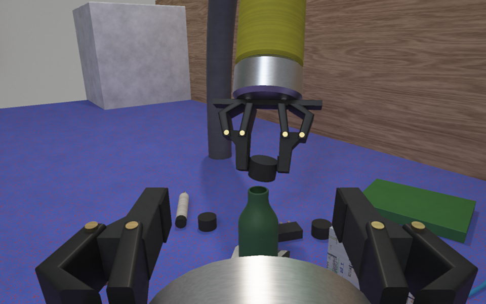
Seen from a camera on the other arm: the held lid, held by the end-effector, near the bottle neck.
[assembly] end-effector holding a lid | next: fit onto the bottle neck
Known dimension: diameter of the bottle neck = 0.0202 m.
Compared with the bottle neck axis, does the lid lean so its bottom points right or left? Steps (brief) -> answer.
Bottom at [261, 176]
10 mm back along its center line: [263, 166]
If it were straight, that would be at [261, 166]
The difference has a component of 1.7 px right
At about 1.06 px/mm, that's 1.7 / 1.06 = 1.6 mm
Its back end leans asin(1.6 / 10) = 9° that way, so its bottom points left
Answer: left

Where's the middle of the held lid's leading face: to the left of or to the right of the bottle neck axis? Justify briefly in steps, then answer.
Bottom at [261, 176], bottle neck at [258, 189]
Gap along the axis ≈ 12.7 mm
Pushed straight on, it lands at [261, 188]
Its miss has a component of 3.3 px right
Scale that way ≈ 1.04 px/mm
Offset = 3.3 / 1.04 = 3.2 mm
Answer: right
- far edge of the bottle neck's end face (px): [258, 185]
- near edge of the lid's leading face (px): [261, 182]
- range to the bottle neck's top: 32.2 cm
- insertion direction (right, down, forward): [0.02, 0.95, 0.31]
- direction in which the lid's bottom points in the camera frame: [-0.15, 0.94, 0.32]
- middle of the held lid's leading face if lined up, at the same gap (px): [258, 177]
